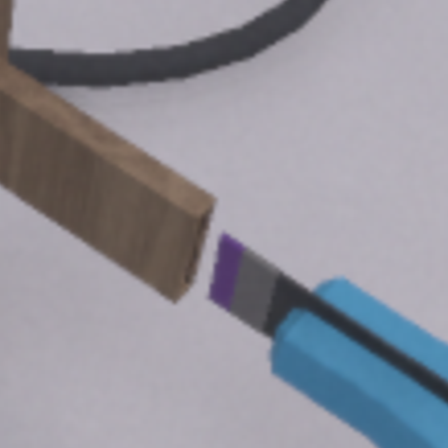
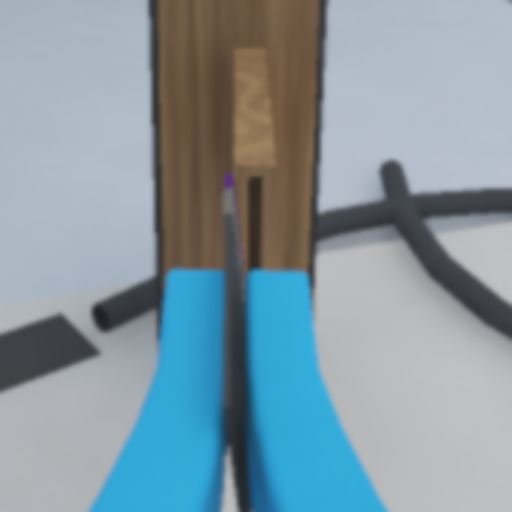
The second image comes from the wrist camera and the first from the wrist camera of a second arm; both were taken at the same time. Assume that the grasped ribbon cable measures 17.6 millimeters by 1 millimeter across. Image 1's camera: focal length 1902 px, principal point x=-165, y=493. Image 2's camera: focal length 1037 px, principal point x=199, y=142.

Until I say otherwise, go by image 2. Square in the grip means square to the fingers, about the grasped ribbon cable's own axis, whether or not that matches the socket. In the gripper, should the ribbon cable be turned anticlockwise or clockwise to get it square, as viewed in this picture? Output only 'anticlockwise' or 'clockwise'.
clockwise
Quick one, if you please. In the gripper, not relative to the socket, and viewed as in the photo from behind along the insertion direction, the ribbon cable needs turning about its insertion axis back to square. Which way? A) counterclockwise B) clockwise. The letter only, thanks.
B
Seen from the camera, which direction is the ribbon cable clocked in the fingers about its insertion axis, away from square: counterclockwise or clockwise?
counterclockwise
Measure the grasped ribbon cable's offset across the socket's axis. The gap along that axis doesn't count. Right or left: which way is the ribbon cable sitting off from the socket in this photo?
left
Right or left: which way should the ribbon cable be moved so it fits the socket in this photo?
right
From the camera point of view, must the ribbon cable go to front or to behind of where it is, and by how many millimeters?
To behind, 3.2 mm
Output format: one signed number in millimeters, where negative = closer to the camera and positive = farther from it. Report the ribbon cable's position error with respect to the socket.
-3.2
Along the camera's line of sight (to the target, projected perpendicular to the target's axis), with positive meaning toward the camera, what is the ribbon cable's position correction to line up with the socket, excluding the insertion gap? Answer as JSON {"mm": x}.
{"mm": -3.2}
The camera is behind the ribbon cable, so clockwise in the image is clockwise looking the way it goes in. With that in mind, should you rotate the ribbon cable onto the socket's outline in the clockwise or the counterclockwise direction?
Rotate it in the clockwise direction.
